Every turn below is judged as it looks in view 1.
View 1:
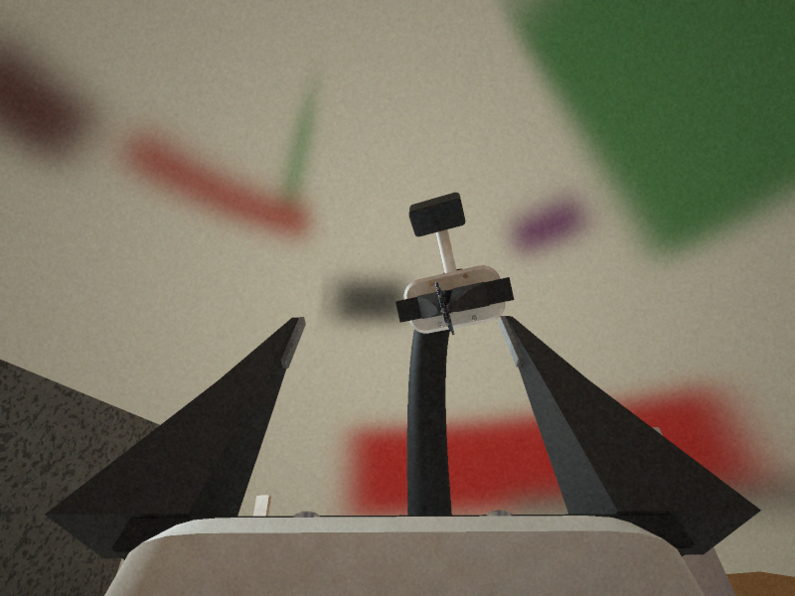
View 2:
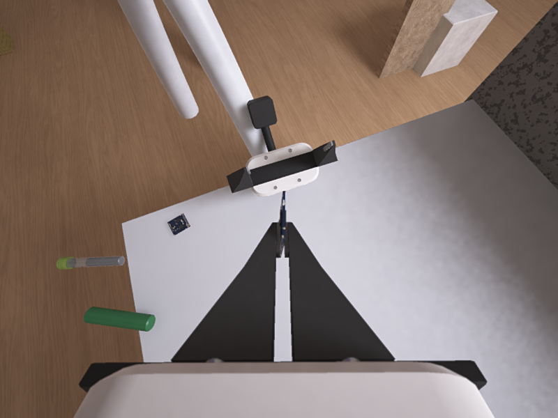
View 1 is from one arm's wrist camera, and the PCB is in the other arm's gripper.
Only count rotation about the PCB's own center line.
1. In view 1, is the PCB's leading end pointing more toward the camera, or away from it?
Toward
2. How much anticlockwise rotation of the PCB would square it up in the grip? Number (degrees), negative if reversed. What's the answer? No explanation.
-4
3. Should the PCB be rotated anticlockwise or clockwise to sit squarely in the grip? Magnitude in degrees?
Clockwise, 4°
